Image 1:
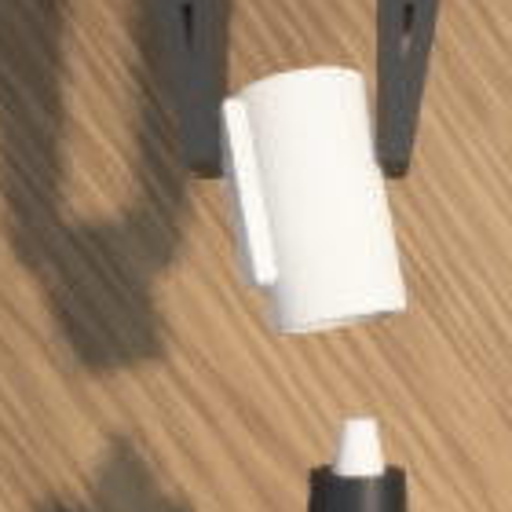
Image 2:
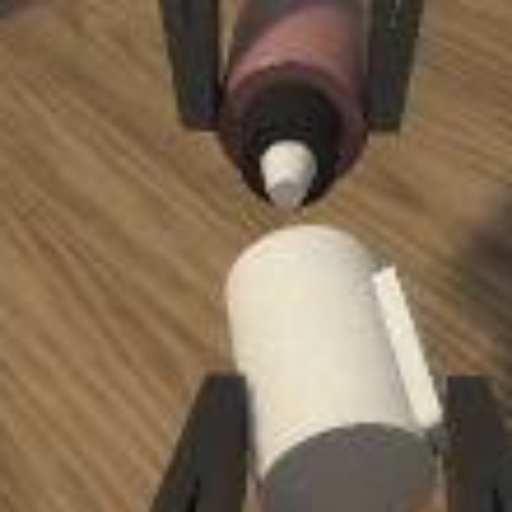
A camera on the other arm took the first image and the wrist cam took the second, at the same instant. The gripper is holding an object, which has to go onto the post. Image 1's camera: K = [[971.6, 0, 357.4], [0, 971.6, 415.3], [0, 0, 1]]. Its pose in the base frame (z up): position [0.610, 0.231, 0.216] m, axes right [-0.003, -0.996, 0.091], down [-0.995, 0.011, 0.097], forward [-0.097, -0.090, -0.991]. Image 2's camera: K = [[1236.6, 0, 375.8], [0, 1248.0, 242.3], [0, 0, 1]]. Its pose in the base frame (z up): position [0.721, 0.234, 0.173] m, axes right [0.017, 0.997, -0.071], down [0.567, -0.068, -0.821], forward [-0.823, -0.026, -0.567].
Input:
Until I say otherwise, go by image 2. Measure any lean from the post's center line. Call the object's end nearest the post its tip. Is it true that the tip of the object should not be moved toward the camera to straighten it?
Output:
Yes

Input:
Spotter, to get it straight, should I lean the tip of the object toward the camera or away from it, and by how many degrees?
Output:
Away from the camera, 5°

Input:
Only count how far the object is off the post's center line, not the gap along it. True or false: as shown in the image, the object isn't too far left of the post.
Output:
True

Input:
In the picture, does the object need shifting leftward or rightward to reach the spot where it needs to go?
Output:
It needs shifting leftward.

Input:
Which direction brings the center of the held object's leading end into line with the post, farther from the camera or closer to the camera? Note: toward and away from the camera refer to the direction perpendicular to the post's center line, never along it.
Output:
closer

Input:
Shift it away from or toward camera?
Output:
Toward

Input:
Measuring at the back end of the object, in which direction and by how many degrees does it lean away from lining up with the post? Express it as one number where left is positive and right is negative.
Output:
-11°

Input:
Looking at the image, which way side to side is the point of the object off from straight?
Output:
Left
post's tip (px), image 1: x=357, y=418
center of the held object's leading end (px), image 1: x=340, y=322
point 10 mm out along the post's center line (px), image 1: x=357, y=337
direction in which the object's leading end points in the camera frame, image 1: [0.18, 0.98, 0.03]
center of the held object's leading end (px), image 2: x=302, y=286
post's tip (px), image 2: x=286, y=194
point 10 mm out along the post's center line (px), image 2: x=282, y=240
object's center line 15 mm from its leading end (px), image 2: x=324, y=380
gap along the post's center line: 11.7 mm
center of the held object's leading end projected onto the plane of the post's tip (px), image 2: x=305, y=229
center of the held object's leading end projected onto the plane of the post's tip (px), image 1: x=340, y=413
